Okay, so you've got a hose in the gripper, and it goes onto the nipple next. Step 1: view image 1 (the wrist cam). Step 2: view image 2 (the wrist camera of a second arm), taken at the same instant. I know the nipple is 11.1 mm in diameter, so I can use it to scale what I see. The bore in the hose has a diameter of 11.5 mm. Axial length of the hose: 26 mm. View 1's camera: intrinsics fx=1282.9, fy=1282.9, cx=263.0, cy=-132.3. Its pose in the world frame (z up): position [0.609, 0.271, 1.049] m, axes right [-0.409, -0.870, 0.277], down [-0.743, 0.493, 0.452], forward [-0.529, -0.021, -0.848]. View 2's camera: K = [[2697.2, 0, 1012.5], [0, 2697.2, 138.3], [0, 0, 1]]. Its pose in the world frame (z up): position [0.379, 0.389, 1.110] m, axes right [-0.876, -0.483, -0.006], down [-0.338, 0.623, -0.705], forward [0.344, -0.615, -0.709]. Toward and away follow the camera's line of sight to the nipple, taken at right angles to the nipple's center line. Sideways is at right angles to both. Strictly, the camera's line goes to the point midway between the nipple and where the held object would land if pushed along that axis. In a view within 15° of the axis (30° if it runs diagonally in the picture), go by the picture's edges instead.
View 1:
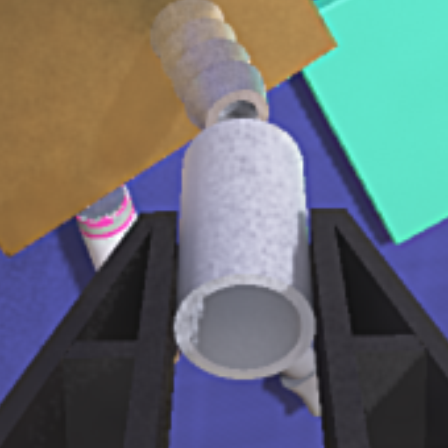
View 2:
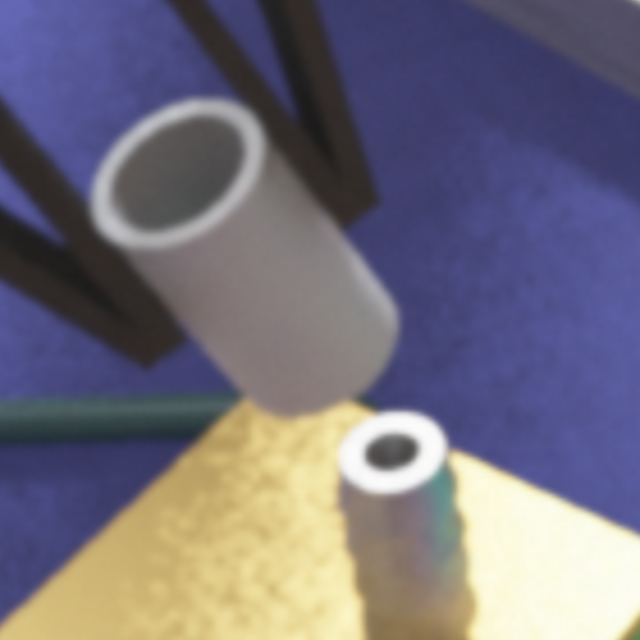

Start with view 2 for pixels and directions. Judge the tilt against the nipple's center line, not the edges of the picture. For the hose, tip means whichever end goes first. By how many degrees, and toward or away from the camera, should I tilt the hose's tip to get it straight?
5.5 degrees, toward the camera.
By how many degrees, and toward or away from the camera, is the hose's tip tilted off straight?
5.5 degrees, away from the camera.
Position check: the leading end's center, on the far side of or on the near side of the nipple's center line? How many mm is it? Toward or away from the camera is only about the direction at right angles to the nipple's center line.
far side, 2 mm
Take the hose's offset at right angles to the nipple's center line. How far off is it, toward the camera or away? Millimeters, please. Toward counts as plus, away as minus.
-2 mm
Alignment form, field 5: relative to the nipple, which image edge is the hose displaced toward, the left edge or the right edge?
Left edge
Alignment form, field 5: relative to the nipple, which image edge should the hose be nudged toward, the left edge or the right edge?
Right edge
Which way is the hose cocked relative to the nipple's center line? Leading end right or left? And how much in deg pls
right, 18.2°
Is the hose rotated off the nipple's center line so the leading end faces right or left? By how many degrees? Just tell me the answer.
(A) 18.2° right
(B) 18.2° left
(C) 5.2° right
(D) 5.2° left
A
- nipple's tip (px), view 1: (237, 118)
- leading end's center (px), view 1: (242, 165)
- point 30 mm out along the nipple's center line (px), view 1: (328, 276)
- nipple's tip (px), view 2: (391, 451)
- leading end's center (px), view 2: (320, 349)
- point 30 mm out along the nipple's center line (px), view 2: (347, 200)
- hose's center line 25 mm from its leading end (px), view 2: (180, 176)
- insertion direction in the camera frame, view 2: [-0.03, 0.75, 0.66]
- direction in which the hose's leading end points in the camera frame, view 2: [0.24, 0.60, 0.76]
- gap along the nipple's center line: 12 mm
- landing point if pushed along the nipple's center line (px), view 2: (339, 449)
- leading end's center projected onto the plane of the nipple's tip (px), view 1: (210, 106)
